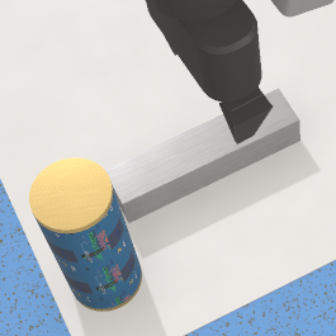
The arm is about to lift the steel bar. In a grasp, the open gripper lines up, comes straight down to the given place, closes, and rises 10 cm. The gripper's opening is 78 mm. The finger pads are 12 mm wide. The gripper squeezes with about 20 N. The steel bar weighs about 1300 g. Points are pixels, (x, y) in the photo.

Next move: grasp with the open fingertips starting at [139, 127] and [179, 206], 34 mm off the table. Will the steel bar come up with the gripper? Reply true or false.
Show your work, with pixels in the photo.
Way in: clear.
Between the pads: nothing. They close 3 mm short of it.
Answer: false
